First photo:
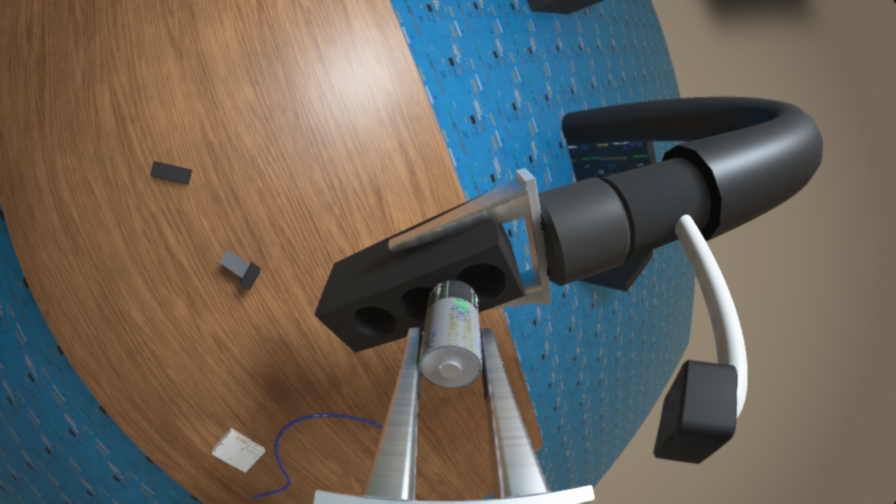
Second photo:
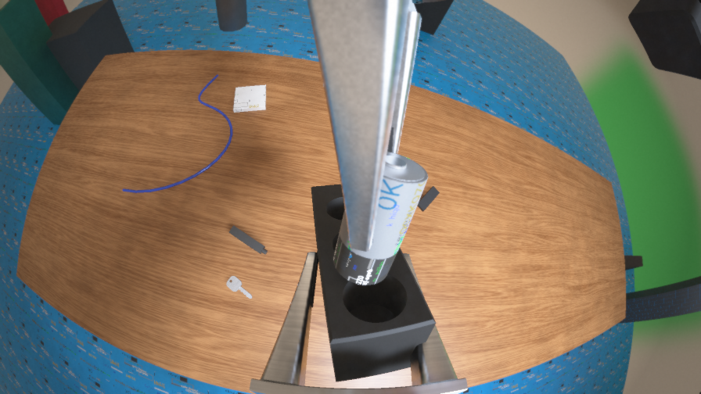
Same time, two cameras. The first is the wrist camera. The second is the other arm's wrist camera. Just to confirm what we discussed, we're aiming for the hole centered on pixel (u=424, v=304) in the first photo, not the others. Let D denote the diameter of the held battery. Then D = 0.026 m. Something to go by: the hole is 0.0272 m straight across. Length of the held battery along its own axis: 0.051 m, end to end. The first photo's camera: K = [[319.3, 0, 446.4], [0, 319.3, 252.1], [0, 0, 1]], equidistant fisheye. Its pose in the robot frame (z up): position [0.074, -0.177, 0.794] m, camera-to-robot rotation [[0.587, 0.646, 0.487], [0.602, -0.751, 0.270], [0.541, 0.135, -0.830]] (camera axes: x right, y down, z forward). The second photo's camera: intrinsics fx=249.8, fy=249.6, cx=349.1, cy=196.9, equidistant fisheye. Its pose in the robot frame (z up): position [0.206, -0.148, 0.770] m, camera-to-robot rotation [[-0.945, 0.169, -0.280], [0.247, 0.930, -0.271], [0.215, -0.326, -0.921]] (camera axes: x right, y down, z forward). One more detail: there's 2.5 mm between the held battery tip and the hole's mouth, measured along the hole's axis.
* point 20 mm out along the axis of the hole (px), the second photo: [359, 211]
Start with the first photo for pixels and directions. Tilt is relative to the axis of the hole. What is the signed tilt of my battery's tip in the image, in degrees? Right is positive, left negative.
3°
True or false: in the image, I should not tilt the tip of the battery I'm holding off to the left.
False
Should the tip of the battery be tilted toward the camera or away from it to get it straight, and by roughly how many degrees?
Toward the camera, 11°
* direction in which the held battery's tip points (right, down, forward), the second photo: [-0.20, 0.84, 0.51]
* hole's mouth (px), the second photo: [358, 243]
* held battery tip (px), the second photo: [361, 263]
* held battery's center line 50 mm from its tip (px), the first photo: [450, 368]
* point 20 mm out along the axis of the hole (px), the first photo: [422, 332]
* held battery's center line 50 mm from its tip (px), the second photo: [393, 164]
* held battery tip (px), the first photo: [453, 300]
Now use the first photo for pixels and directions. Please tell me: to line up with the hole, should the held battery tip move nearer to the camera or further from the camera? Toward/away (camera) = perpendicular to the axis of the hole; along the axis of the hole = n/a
further
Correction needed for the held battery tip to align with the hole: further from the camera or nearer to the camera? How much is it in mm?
further, 5.8 mm
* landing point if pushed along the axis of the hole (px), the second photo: [361, 267]
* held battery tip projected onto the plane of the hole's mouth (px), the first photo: [452, 297]
